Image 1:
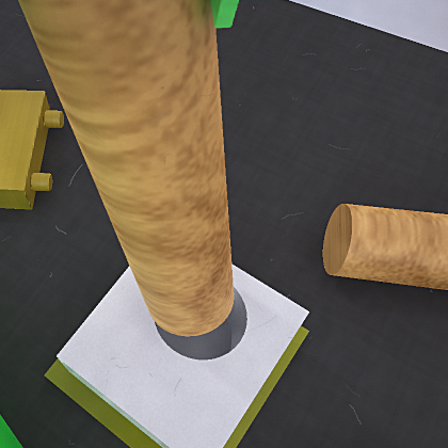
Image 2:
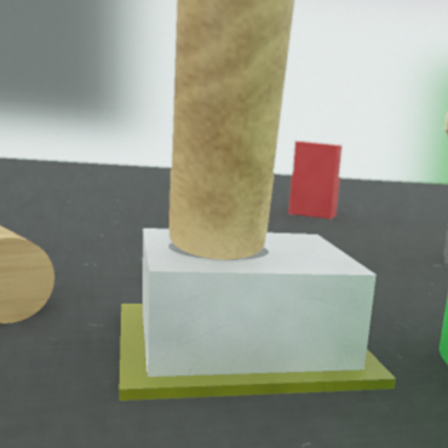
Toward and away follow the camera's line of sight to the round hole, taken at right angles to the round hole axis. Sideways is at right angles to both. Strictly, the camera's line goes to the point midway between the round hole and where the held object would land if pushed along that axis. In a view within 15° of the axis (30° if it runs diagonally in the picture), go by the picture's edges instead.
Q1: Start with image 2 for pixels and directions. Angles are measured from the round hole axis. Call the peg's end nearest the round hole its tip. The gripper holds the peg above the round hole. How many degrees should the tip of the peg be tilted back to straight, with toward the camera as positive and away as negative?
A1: +15°
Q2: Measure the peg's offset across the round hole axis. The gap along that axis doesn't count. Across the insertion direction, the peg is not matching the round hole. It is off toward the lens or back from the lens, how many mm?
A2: Toward the lens, 6 mm.
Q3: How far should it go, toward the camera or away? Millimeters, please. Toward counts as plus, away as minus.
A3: -6 mm
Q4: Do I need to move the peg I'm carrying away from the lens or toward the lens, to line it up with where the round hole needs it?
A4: I need to move it away from the lens.
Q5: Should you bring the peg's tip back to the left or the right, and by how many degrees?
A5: The right, 2°
